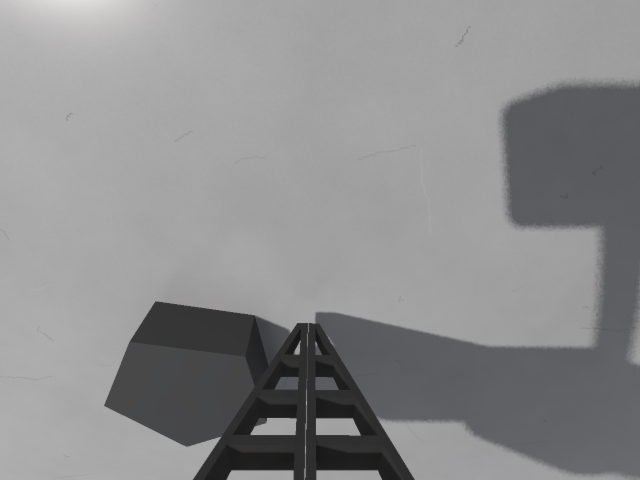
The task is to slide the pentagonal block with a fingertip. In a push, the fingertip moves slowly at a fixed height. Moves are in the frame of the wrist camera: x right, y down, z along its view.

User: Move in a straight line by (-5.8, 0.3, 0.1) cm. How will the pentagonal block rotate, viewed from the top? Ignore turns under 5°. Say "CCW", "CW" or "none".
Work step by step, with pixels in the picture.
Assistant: The push goes from (308, 328) to (167, 336).
In the picture, it goes mostly left.
The center of mass is at (196, 375).
The push's line passes above the center of mass.
Pushing left, above the center of mass, turns it counterclockwise.
Answer: CCW
